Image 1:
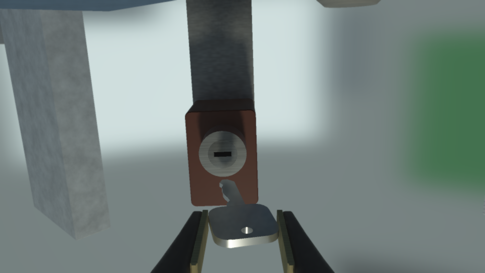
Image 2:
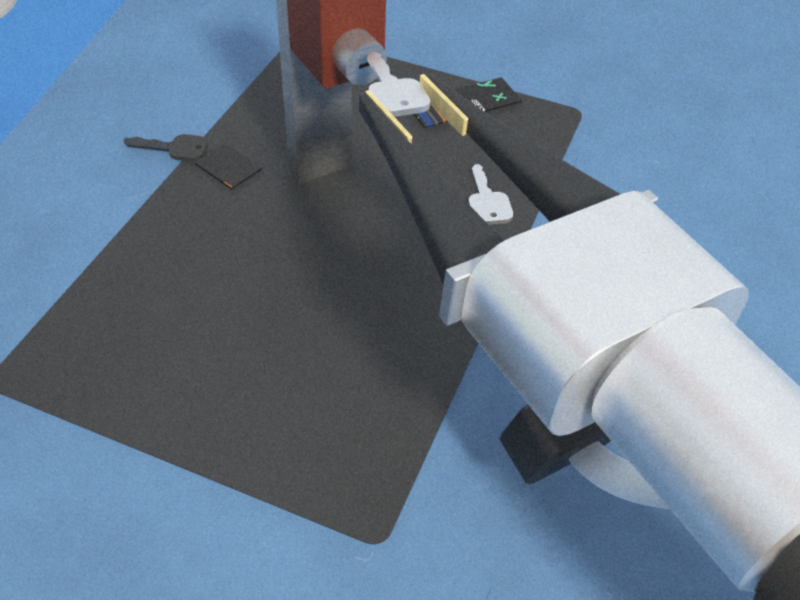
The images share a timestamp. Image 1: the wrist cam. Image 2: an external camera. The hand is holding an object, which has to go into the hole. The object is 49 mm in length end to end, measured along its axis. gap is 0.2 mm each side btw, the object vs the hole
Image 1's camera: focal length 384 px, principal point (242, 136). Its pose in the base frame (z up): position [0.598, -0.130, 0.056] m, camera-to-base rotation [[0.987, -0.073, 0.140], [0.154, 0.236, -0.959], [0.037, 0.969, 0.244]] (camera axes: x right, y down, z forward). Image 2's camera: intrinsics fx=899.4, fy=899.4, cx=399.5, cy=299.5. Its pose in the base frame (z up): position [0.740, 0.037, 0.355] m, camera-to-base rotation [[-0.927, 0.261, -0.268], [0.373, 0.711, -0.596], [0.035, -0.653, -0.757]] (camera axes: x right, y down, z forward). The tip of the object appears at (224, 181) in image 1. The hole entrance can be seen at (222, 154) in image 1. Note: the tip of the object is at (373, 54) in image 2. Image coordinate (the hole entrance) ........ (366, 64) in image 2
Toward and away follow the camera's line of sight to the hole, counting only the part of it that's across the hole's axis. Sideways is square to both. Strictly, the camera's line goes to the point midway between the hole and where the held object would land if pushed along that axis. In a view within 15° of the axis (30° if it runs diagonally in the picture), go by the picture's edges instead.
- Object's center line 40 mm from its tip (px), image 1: (244, 227)
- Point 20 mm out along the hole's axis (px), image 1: (220, 168)
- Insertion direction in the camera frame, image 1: [0.00, -0.24, 0.97]
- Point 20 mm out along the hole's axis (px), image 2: (388, 87)
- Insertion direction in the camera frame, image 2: [-0.51, -0.66, 0.55]
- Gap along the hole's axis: 7.5 mm
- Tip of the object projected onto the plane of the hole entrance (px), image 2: (365, 45)
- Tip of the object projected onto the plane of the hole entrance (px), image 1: (225, 175)

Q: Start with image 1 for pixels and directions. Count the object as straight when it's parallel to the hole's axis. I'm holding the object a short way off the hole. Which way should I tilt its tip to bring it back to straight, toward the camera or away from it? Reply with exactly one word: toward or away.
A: away

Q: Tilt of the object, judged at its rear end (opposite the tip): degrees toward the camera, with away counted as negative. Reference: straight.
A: -2°

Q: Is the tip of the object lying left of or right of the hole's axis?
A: Right

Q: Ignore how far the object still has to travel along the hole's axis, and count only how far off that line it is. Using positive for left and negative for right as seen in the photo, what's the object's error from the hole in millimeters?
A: -2.7 mm

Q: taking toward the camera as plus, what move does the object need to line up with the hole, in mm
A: +10.1 mm

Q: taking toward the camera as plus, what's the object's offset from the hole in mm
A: -10.1 mm
